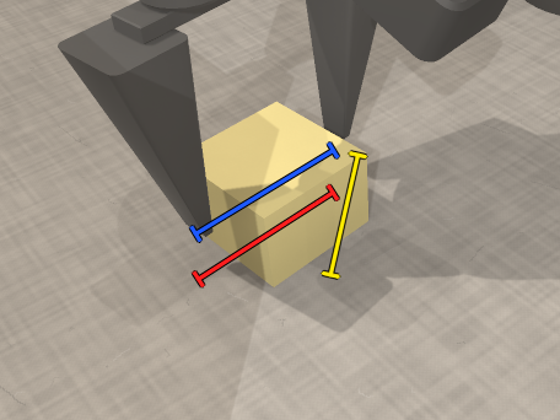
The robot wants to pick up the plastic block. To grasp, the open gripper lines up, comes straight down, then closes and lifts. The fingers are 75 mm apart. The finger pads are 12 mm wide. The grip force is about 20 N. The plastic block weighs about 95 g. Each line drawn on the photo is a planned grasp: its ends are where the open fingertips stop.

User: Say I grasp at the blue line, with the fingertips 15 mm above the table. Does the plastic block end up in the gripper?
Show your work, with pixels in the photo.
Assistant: Open fingertips: (195, 233) and (333, 150)
Way in: clear.
The fingers overlap it by 21 mm from their tips.
Width at the pads: 53 mm
Once gripped, the pads press on it head-on.
Weight: about 95 g
Center of mass: (275, 189), 5 mm horizontally from the middle of where it's gripped
The pads can hold that.
Answer: Yes.
